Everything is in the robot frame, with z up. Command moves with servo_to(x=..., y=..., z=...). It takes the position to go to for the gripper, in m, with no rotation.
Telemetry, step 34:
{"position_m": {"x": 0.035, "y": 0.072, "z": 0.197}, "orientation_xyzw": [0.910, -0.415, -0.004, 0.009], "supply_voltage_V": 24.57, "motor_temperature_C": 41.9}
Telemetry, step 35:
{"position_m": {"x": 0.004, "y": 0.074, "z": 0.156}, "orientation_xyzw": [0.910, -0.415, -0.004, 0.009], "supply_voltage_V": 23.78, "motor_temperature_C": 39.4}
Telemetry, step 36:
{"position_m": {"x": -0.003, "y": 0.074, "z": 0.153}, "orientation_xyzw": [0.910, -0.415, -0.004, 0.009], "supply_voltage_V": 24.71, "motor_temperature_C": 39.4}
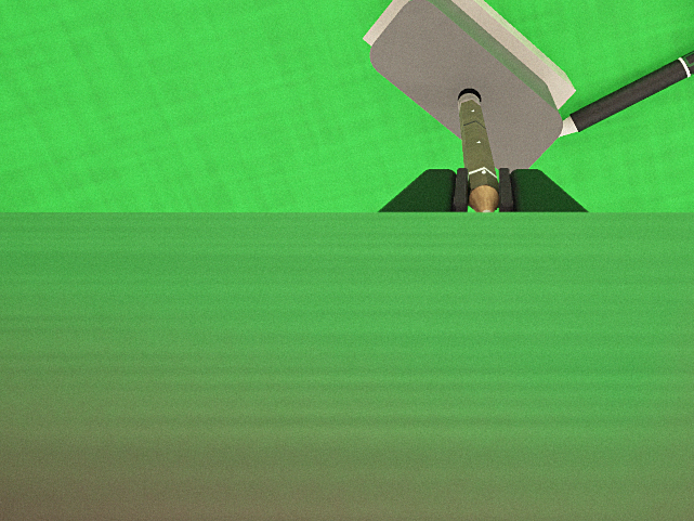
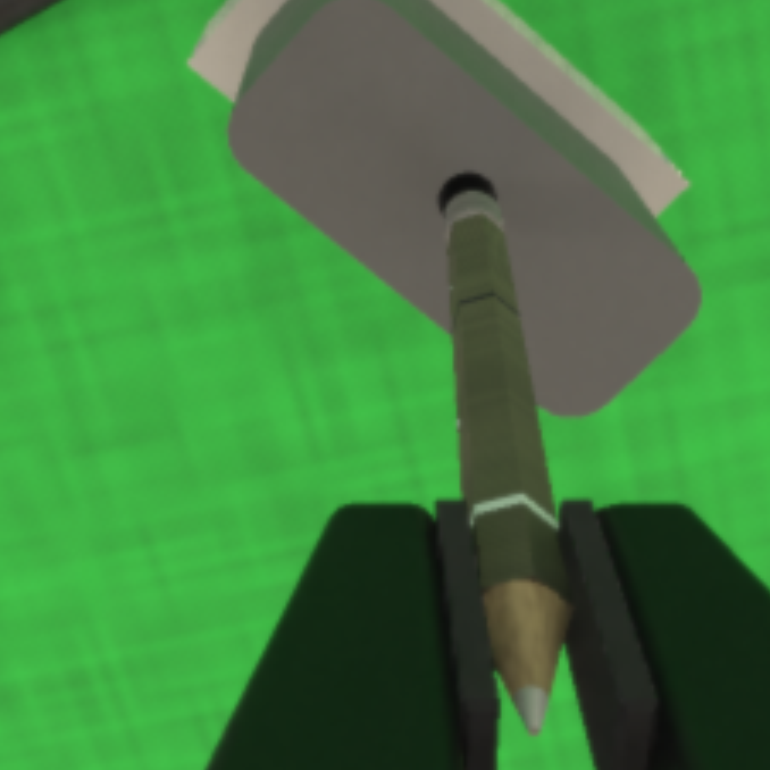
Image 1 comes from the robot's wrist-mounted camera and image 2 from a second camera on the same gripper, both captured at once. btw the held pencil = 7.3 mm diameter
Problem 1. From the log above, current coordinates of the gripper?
{"x": -0.003, "y": 0.074, "z": 0.153}
